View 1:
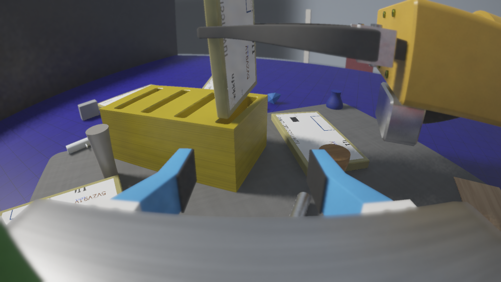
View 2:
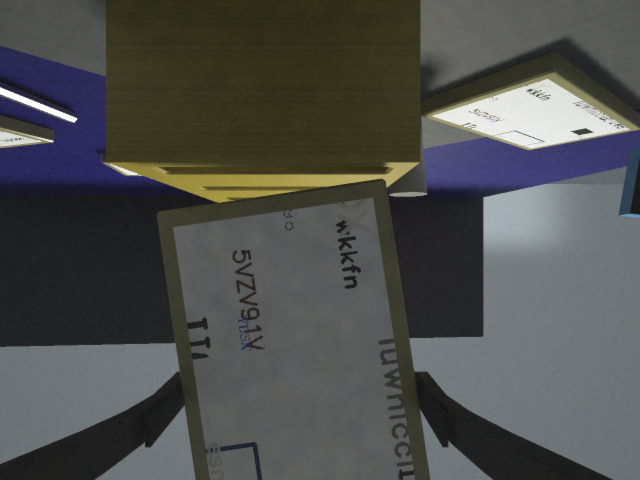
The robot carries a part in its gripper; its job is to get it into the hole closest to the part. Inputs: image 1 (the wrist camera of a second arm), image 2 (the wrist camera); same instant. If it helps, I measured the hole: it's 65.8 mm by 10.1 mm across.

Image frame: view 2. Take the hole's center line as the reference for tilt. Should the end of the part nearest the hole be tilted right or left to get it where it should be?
right
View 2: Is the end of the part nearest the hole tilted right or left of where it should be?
left
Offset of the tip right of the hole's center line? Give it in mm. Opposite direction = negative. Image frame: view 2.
-0.6
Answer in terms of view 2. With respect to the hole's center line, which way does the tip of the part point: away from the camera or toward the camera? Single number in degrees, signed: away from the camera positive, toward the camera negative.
1
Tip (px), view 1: (239, 99)
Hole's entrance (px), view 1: (239, 107)
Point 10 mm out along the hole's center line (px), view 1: (239, 96)
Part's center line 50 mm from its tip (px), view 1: (235, 38)
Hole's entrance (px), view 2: (274, 171)
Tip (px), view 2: (272, 196)
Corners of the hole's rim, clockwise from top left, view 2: (152, 167), (392, 167), (385, 174), (167, 174)
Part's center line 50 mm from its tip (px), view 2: (297, 368)
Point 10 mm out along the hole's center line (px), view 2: (274, 205)
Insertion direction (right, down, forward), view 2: [0.00, -1.00, 0.00]
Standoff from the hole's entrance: 7.3 mm
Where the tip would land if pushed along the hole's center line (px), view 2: (272, 171)
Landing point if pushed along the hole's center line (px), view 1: (239, 107)
